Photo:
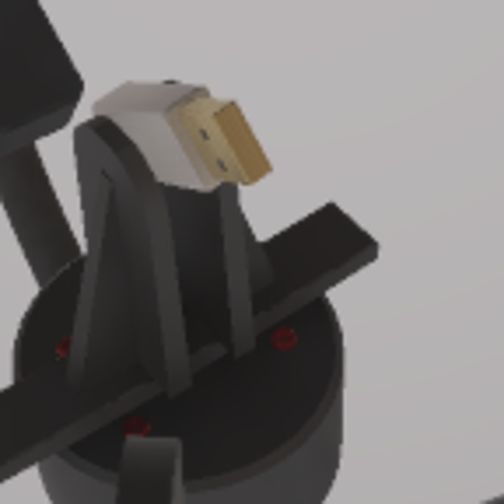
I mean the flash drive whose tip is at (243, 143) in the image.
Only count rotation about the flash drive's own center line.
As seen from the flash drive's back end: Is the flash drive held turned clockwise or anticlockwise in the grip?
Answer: clockwise
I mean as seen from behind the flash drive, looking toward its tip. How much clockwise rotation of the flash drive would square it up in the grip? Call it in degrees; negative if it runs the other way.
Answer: -6
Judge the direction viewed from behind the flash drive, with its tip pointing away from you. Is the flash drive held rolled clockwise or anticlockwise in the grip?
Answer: clockwise
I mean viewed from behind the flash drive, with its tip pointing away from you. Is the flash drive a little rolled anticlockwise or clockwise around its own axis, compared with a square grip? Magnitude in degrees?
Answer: 6° clockwise
